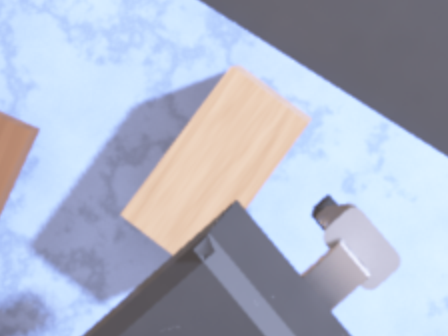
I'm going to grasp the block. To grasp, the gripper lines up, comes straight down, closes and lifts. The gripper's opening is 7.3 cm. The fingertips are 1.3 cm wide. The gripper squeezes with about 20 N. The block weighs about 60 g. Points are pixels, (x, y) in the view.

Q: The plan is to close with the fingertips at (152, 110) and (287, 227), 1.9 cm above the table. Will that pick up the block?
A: Yes
